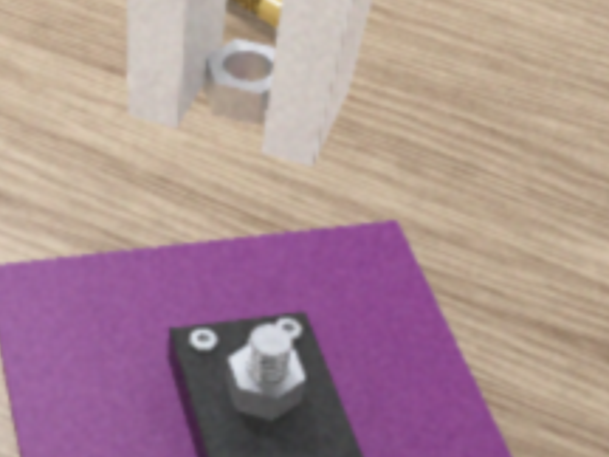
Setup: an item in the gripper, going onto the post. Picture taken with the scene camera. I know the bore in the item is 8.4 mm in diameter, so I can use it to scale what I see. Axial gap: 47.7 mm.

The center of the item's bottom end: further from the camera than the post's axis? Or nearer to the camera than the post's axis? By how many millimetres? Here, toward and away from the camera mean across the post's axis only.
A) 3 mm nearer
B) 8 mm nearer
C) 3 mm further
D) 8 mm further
D

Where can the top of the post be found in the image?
[271, 339]

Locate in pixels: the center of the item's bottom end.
[244, 98]

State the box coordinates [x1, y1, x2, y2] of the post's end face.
[251, 324, 292, 354]

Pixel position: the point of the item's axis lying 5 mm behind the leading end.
[247, 74]

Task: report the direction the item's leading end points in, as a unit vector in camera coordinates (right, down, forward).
[-0.07, 0.71, 0.70]

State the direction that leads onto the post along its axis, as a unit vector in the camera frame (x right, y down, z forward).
[-0.07, 0.71, 0.70]

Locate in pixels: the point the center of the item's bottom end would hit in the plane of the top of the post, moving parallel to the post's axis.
[220, 299]

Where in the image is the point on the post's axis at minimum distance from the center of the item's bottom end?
[303, 138]
